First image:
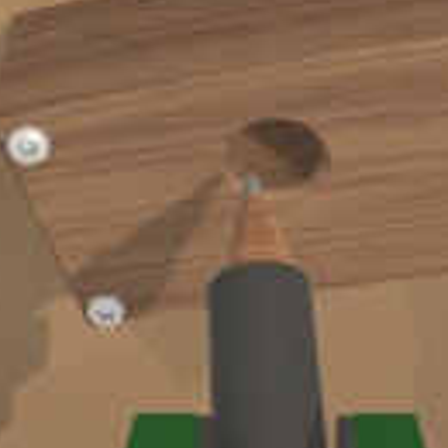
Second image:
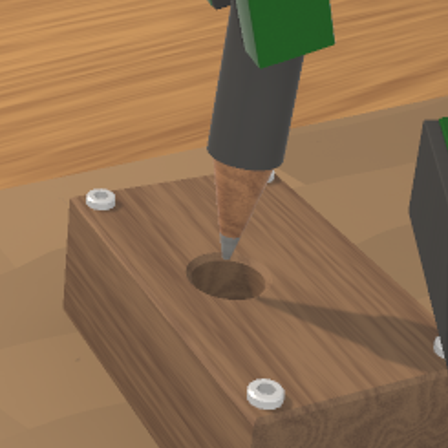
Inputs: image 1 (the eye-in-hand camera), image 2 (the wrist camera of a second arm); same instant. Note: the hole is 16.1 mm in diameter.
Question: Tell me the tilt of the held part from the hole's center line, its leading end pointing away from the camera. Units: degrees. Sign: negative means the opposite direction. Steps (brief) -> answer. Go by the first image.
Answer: If it were straight, the held part would be seen about 42° from end-on
It's seen about 46° from end-on
Its rear end leans 46 - 42 = 4° away from the camera, so its leading end points toward the camera
=> -4

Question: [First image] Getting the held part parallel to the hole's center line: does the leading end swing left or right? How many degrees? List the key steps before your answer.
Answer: Leading end at (251, 177)
30 mm back along its center line: (261, 325)
If it were straight, that would be at (253, 317)
The difference has a component of 7.9 px right
At about 6.87 px/mm, that's 7.9 / 6.87 = 1.1 mm
Its rear end leans asin(1.1 / 30) = 2° that way, so its leading end points left
=> 2° right
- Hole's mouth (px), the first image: (274, 161)
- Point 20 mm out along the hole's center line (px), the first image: (277, 245)
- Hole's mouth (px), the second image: (229, 275)
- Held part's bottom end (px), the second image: (226, 258)
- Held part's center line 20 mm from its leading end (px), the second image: (241, 172)
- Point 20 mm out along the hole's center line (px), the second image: (239, 194)
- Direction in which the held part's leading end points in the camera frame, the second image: [-0.14, 0.90, 0.41]
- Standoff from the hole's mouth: 7.1 mm
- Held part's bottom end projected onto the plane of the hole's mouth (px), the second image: (222, 286)
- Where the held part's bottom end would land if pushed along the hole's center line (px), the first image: (250, 149)

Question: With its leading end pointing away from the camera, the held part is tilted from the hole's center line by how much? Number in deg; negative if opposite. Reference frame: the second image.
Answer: -3

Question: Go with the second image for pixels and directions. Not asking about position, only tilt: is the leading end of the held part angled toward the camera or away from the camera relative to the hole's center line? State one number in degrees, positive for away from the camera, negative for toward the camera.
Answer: -3

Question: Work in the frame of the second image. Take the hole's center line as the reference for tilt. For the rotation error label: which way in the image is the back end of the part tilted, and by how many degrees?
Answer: Right, 3°
